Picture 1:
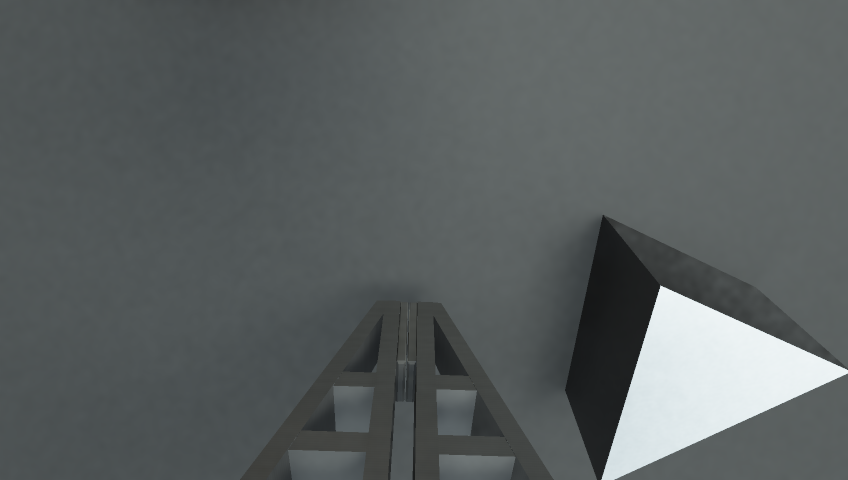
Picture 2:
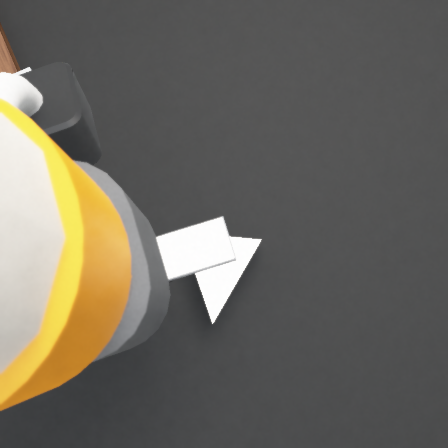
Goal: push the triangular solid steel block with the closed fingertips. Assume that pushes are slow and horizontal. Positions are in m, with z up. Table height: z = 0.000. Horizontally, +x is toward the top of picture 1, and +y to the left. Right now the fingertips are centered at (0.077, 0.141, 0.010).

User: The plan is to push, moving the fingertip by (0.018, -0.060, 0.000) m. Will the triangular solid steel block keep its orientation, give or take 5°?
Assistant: No

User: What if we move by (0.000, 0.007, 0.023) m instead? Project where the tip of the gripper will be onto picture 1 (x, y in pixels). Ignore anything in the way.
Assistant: (360, 419)

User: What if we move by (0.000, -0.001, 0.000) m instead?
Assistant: (414, 320)

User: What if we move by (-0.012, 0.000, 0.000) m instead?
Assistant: (409, 368)
